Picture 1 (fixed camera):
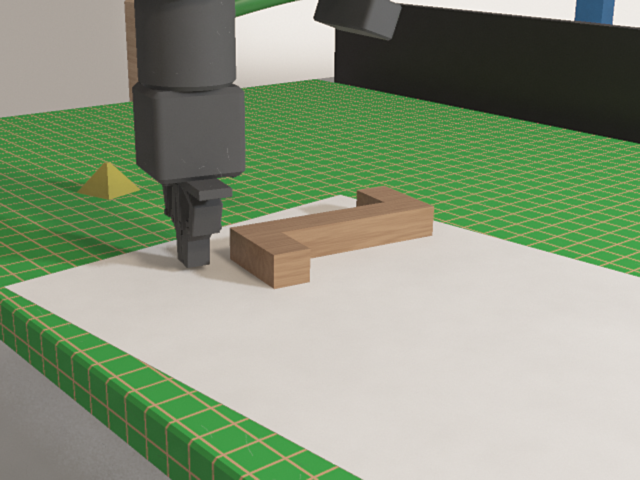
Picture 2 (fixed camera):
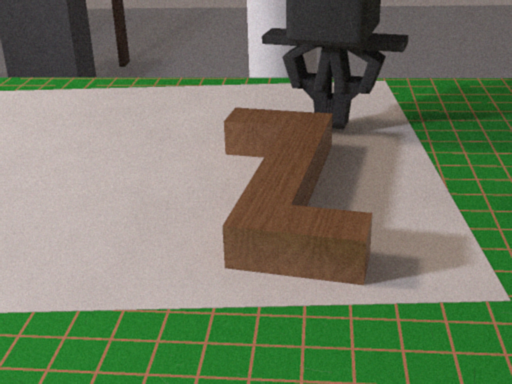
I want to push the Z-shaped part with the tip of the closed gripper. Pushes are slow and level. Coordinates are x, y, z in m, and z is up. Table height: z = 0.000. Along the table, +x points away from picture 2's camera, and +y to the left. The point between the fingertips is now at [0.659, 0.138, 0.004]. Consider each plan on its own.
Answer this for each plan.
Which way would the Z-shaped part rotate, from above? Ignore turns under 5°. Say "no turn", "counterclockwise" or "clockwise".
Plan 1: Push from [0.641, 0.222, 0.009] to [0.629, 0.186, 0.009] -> clockwise
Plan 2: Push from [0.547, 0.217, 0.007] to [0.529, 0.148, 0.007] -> counterclockwise
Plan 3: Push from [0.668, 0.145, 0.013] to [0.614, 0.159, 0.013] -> no turn
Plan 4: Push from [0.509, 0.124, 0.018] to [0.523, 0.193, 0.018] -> clockwise
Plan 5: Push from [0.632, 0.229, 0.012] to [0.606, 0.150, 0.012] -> clockwise
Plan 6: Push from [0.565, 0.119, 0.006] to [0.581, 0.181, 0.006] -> counterclockwise
